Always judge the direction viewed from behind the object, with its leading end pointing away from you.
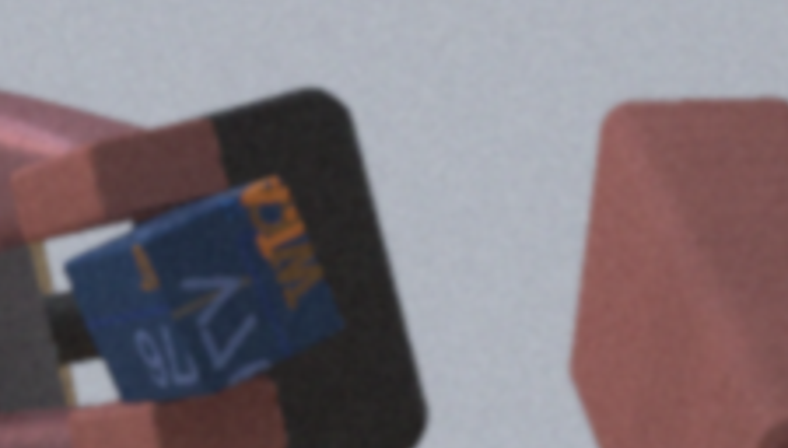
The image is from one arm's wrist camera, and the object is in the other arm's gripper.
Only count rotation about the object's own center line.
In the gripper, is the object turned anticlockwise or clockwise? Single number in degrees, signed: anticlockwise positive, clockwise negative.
-11.1
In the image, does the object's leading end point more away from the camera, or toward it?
toward
